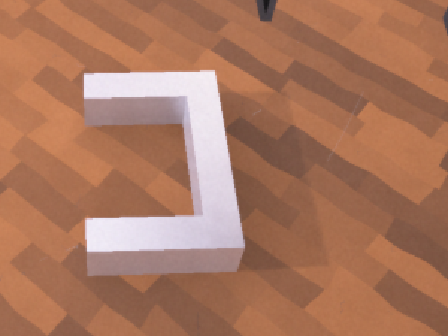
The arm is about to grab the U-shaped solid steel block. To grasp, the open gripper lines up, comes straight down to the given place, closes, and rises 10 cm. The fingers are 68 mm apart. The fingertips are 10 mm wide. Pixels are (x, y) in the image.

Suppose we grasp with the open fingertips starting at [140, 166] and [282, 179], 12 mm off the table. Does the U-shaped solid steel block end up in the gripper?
Yes.
